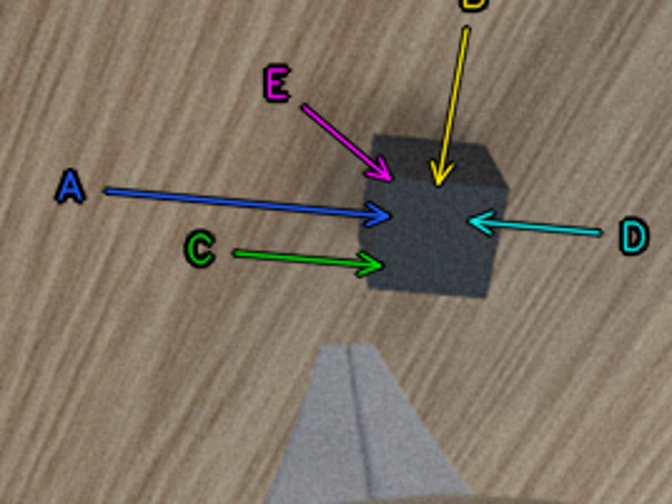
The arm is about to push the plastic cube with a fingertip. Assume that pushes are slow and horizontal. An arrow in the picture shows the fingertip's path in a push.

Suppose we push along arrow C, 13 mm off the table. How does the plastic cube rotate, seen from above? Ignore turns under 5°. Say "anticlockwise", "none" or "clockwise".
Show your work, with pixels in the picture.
The push goes from [235, 253] to [379, 265].
In the picture, it goes mostly right.
The center of mass is at [428, 214]. Projected to the push's height, it's at [430, 219].
The push's line passes below the center of mass.
Pushing right, below the center of mass, turns it counterclockwise.
Answer: anticlockwise
